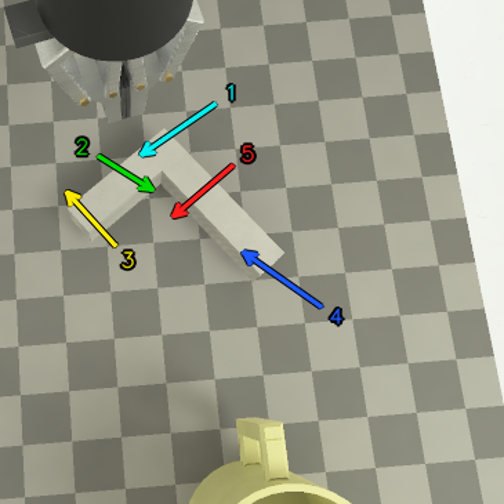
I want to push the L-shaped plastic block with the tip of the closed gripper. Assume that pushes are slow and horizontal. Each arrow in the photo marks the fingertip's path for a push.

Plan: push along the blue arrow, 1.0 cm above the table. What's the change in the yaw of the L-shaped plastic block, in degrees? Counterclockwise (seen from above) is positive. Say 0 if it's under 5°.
0

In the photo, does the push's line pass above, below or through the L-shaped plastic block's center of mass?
Through it

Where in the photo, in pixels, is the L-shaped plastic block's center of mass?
(175, 201)

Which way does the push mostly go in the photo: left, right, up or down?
left

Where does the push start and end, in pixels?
From (320, 306) to (244, 252)
